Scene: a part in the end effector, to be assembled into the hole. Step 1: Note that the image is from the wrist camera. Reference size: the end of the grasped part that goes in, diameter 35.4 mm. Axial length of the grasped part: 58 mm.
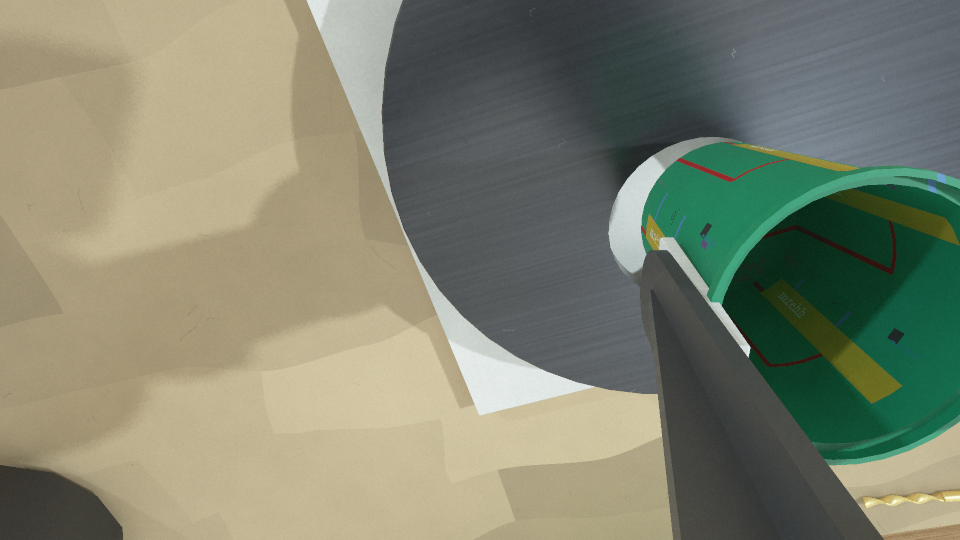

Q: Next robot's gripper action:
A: Tilt the part's tail end 10 degrees toward the bottom of the picture, pivoting on its tip. Shift the part 6.8 mm toward the bottom of the picture. Then guide it straight in.

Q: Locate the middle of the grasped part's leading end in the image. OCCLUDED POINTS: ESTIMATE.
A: [720, 221]

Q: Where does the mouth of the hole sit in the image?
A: [697, 223]

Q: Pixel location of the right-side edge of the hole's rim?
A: [786, 223]

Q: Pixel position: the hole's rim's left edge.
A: [609, 223]

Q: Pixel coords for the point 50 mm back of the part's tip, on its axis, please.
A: [836, 307]

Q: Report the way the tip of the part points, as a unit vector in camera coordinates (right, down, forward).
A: [-0.01, -0.33, 0.94]

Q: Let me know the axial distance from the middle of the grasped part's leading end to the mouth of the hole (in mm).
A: 13.9 mm

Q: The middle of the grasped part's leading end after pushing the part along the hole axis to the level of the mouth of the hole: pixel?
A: [702, 197]

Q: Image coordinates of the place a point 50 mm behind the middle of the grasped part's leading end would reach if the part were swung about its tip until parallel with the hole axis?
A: [822, 354]
